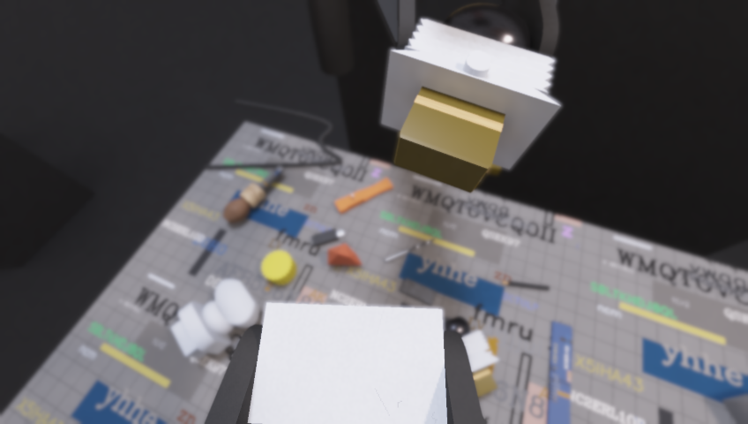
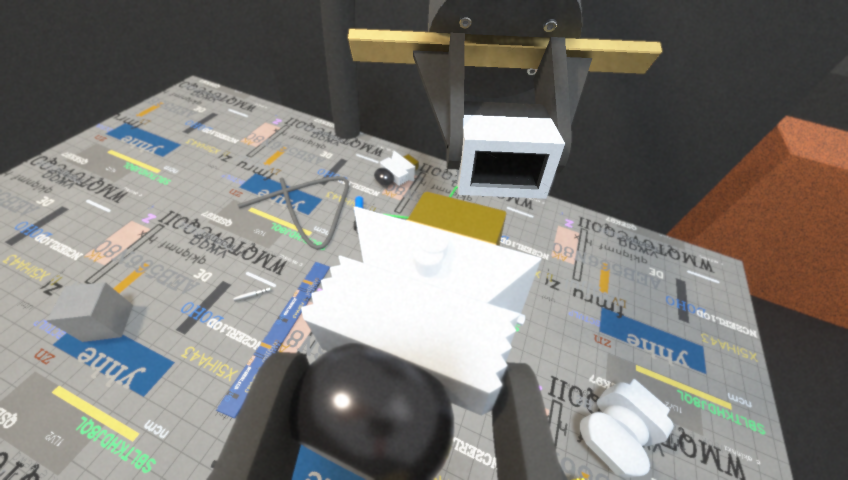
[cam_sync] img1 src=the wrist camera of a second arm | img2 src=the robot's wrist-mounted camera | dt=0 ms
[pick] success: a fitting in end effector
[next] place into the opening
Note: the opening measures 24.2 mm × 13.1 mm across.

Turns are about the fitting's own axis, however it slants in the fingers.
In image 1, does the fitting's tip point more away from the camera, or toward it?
Toward
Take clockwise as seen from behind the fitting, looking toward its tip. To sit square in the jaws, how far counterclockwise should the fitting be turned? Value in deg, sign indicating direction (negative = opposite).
-3.5
